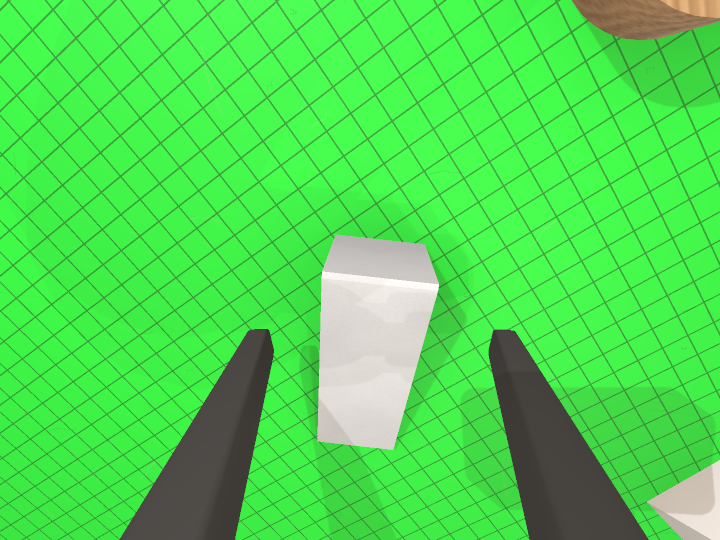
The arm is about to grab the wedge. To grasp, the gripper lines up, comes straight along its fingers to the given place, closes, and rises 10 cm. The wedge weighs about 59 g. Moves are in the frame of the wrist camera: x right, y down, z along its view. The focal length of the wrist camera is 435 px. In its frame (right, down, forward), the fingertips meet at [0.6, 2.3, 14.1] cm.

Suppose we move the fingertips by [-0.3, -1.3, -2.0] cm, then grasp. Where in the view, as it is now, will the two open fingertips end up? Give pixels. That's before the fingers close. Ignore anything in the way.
[247, 305] and [501, 305]

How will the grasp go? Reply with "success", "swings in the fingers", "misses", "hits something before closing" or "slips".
misses

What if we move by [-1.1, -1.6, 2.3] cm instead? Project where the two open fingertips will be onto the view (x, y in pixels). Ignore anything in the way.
[255, 288] and [443, 287]
